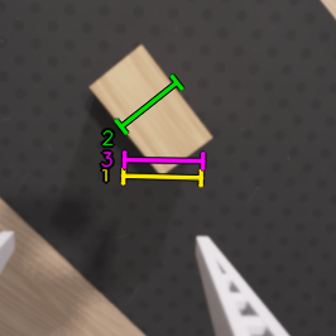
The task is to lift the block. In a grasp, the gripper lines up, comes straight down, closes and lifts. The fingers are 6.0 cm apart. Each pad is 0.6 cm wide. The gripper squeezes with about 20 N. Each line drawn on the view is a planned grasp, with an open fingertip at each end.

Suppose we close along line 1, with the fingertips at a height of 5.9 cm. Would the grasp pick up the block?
No.
